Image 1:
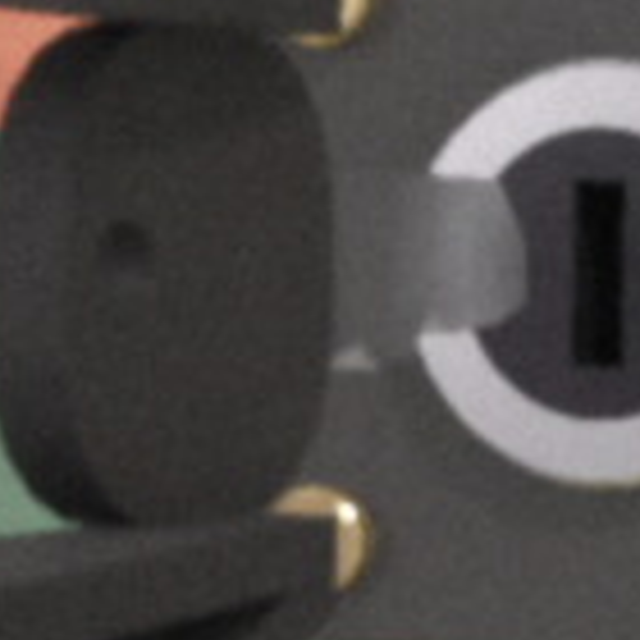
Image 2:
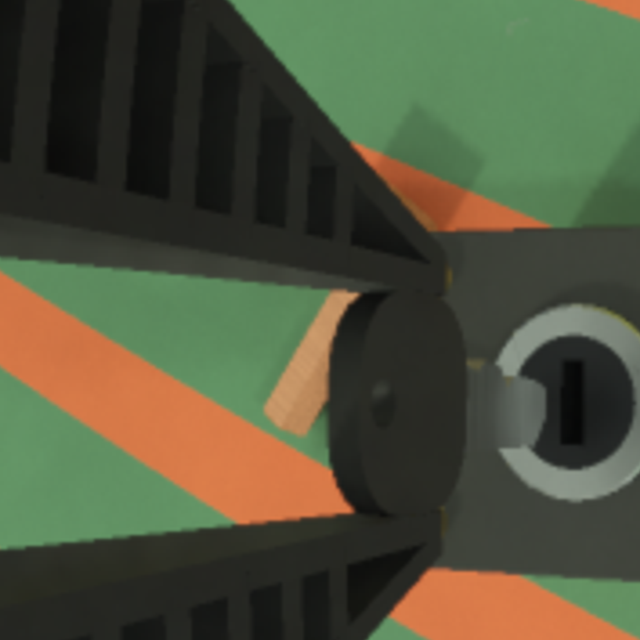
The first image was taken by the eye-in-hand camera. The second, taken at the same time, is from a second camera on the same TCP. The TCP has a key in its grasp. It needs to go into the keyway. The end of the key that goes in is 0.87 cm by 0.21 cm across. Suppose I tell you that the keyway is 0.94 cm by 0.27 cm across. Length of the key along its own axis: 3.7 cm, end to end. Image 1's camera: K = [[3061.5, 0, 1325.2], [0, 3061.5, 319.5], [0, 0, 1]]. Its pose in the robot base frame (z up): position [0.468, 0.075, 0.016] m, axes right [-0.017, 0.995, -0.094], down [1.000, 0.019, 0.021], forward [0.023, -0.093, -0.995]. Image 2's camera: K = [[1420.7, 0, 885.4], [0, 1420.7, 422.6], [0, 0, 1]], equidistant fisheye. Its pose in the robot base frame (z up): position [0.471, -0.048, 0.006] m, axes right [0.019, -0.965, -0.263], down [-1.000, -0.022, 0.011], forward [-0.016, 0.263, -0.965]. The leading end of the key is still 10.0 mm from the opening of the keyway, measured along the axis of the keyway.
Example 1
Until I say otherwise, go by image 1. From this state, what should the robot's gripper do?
It's lined up and straight, so push it straight in.
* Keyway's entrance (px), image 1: [599, 273]
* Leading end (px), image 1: [504, 273]
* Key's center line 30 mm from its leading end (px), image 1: [144, 274]
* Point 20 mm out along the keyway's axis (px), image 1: [408, 276]
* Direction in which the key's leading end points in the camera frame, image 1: [0.18, -0.02, 0.98]
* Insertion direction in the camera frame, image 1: [0.18, -0.02, 0.98]
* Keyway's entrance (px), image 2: [572, 402]
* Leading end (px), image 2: [537, 402]
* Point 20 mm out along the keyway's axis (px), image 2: [492, 401]
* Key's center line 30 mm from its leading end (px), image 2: [390, 403]
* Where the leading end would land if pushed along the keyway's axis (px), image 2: [575, 402]
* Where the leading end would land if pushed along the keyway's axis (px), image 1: [593, 272]
